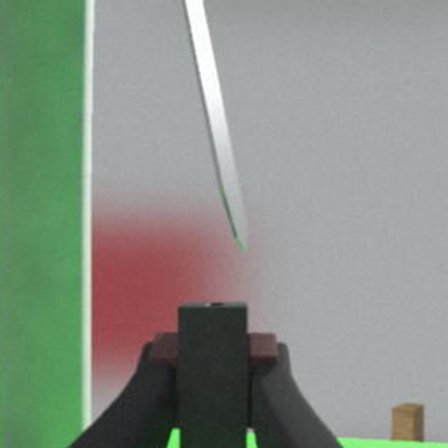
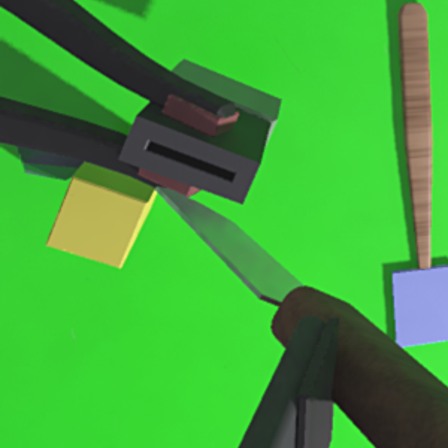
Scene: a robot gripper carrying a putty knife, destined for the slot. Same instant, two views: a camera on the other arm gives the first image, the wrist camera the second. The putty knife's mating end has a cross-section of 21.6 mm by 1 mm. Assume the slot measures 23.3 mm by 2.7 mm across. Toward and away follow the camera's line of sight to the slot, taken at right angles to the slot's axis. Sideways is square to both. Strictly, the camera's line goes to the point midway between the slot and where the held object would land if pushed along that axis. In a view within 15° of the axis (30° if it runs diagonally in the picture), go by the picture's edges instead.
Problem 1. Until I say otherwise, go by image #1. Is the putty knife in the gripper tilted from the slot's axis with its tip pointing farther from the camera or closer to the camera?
closer
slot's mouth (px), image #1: (215, 304)
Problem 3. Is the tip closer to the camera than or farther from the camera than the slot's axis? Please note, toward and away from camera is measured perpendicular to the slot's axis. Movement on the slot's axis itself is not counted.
farther
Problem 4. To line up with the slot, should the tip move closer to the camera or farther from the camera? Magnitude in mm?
closer, 2.5 mm
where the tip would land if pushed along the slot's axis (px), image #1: (240, 303)
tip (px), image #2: (185, 197)
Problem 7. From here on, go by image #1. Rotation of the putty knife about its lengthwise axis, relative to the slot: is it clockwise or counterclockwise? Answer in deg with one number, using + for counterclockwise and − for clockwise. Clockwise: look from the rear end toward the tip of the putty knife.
-11
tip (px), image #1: (241, 245)
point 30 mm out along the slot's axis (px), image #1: (215, 154)
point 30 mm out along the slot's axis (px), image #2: (170, 200)
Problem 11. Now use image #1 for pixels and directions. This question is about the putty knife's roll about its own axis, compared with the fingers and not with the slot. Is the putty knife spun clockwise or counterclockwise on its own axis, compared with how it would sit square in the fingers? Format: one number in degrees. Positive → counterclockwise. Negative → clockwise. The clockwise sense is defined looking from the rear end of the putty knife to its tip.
-31
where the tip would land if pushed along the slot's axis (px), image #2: (193, 182)
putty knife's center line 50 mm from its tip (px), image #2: (258, 266)
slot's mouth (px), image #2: (191, 161)
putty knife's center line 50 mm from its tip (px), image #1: (199, 40)
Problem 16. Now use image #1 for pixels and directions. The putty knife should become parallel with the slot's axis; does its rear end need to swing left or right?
right
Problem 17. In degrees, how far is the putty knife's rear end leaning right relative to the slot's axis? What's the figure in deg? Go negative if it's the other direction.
-10
